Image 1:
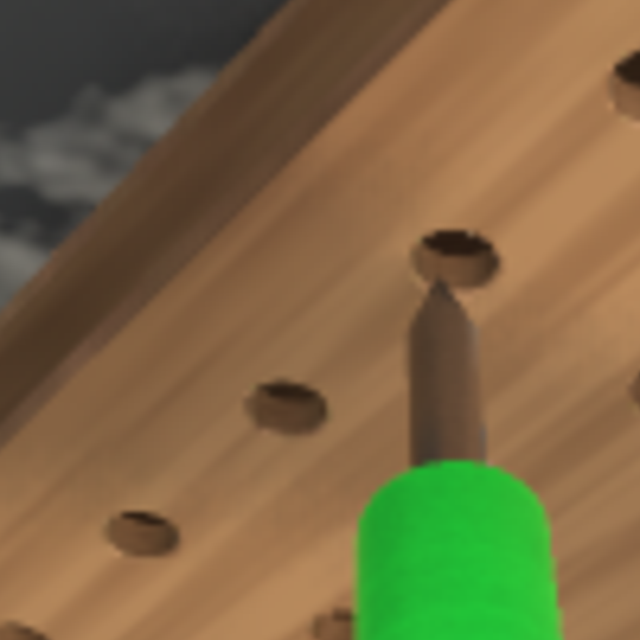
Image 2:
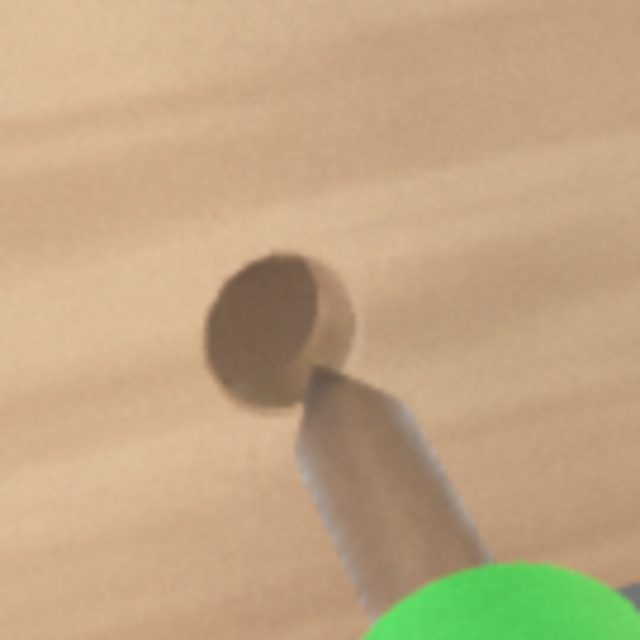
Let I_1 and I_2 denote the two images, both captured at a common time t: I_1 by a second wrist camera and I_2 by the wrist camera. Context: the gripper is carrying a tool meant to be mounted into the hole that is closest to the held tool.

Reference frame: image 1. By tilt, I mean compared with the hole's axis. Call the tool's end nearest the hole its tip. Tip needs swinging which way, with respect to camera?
Toward the camera.
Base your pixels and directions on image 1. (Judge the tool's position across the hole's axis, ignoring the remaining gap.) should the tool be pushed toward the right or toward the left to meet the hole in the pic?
toward the right
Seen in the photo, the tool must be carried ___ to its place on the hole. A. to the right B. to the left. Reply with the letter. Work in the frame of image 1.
A
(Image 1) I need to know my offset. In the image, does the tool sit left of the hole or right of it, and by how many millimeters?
Left of it, 1.2 mm
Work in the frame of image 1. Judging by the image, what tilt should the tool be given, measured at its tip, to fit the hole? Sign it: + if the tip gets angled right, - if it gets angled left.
3.8°
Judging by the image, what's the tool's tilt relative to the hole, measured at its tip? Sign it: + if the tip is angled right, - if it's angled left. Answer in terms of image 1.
-3.8°
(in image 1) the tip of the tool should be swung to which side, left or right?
right
